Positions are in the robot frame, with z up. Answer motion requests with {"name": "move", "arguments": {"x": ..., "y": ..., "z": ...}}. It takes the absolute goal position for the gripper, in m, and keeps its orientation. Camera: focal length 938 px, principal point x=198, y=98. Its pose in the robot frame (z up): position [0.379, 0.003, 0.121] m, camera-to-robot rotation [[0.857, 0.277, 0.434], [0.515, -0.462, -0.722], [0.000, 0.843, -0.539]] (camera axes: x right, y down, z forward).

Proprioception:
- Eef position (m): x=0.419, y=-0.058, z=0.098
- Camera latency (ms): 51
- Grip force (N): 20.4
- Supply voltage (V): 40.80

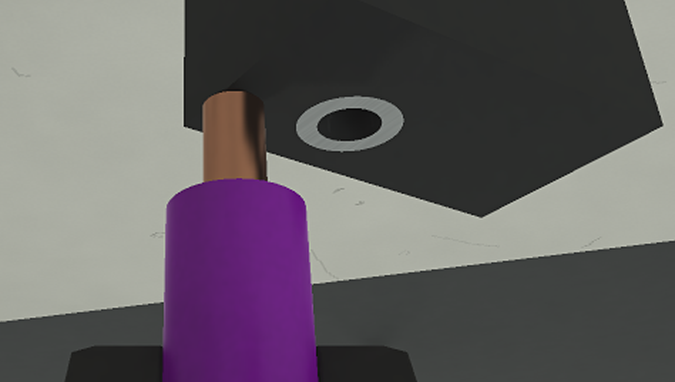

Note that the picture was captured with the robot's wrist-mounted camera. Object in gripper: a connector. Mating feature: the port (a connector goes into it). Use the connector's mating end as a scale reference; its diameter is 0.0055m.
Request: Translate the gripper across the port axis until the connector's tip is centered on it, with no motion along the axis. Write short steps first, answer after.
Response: Now at x=0.419, y=-0.058, z=0.098
Move by x=0.013, y=0.000, z=0.000
x: 0.419 + 0.013 = 0.432
y: -0.058 + 0.000 = -0.058
z: 0.098 + 0.000 = 0.098
Final answer: {"name": "move", "arguments": {"x": 0.432, "y": -0.058, "z": 0.098}}

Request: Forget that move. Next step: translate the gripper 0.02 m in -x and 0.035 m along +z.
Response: {"name": "move", "arguments": {"x": 0.399, "y": -0.058, "z": 0.133}}
